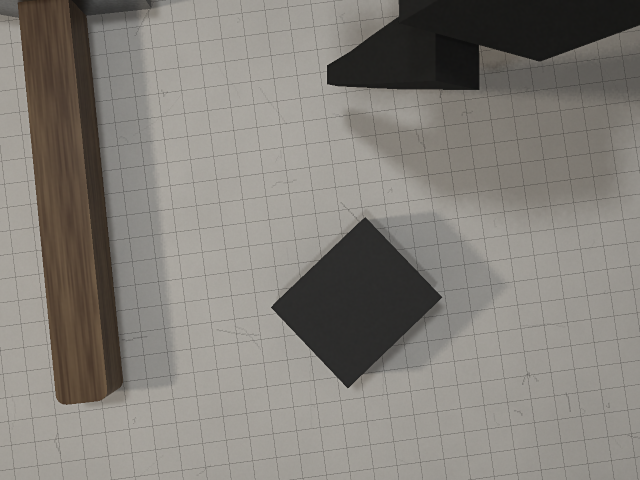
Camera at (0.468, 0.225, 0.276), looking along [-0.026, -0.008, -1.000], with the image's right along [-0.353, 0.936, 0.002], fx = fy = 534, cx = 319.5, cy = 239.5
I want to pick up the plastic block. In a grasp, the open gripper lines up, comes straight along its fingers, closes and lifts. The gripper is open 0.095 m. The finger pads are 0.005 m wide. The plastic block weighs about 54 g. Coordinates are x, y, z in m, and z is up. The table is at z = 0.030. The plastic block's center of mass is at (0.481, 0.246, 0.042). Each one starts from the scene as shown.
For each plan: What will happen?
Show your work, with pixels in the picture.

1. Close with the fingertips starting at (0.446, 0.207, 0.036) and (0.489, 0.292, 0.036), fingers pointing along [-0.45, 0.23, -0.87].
Open fingertips: (299, 194) and (442, 350)
Their height above the table: 0.006 m
Way in: clear.
The fingers overlap it by 0.021 m from their tips.
Width at the pads: 0.045 m
Once gripped, the pads press on it head-on.
Weight: about 54 g
Center of mass: (354, 300)
The pads can hold that.
Answer: It's held firmly, and lifts cleanly.

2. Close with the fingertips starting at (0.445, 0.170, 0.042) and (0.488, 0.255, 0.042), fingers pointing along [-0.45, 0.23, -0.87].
Open fingertips: (222, 162) and (368, 322)
Their height above the table: 0.012 m
Way in: a finger hits the plastic block at (355, 341).
Answer: A finger hits the plastic block on the way in.

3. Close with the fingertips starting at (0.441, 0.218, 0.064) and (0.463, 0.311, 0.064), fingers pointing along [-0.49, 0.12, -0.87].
Open fingertips: (328, 185) and (526, 320)
Their height above the table: 0.034 m
Way in: clear.
Between the pads: nothing. They close 0.019 m to the side of it.
Answer: The fingers miss it, and close on air.

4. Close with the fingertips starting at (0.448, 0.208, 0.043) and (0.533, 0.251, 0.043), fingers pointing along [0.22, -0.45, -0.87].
Open fingertips: (300, 198) and (322, 415)
Their height above the table: 0.013 m
Way in: clear.
The fingers overlap it by 0.014 m from their tips.
They meet a corner or a slope.
That's too steep for friction to hold.
Answer: It slips out of the fingers as they lift.

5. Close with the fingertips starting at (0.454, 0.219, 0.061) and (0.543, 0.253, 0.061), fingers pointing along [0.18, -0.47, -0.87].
Open fingertips: (317, 218) and (317, 456)
Their height above the table: 0.031 m
Way in: clear.
Between the pads: nothing. They close 0.007 m short of it.
Answer: The fingers miss it, and close on air.
